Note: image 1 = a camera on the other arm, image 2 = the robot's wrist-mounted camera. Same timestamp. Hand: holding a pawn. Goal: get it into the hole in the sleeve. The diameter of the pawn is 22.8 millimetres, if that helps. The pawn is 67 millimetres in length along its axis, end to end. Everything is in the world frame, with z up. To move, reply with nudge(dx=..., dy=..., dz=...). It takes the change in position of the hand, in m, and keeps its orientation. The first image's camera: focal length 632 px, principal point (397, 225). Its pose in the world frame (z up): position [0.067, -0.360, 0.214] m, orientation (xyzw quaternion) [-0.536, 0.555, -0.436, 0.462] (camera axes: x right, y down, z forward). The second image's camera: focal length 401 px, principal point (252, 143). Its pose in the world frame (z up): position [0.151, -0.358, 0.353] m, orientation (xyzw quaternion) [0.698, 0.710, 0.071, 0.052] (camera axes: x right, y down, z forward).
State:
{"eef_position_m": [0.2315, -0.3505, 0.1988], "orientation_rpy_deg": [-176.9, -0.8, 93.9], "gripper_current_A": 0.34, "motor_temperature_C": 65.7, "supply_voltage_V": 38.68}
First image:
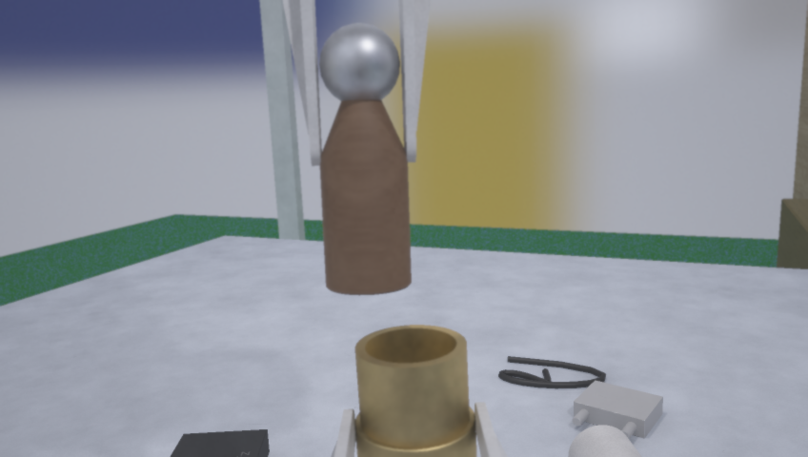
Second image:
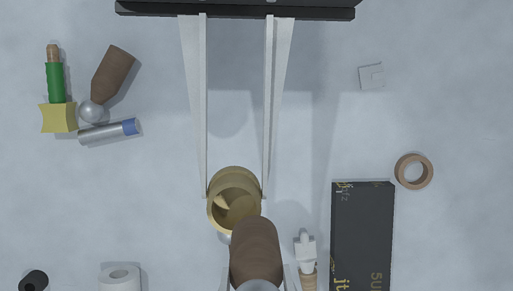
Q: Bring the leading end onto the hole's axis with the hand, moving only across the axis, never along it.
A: nudge(dx=-0.0092, dy=-0.0103, dz=0.0001)
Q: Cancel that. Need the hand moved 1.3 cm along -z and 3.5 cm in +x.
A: nudge(dx=0.0350, dy=0.0000, dz=-0.0130)
